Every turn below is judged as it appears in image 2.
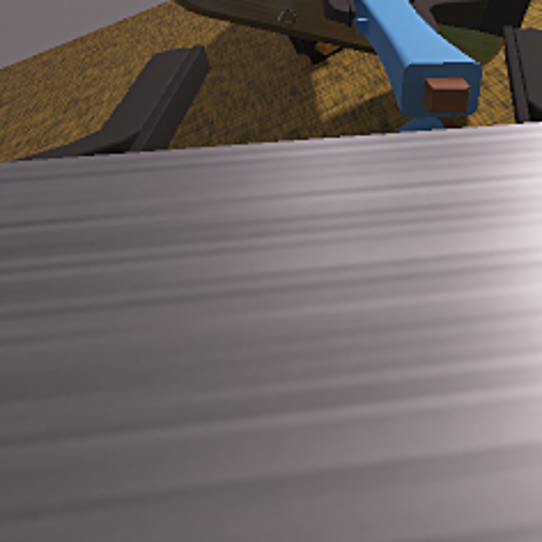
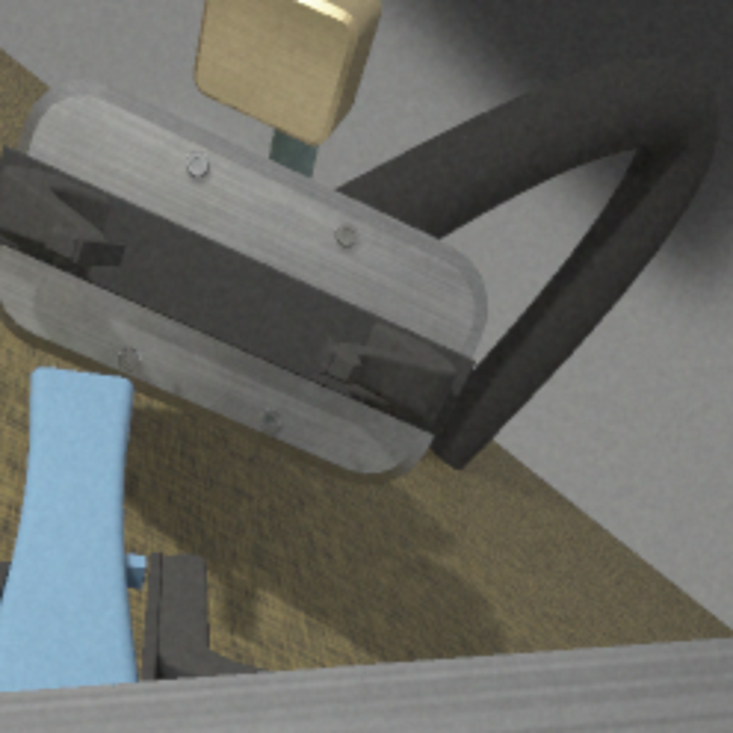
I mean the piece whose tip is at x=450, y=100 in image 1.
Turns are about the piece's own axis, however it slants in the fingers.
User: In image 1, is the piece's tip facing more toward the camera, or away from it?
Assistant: toward

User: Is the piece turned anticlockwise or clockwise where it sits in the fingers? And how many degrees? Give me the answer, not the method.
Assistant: 12 degrees clockwise
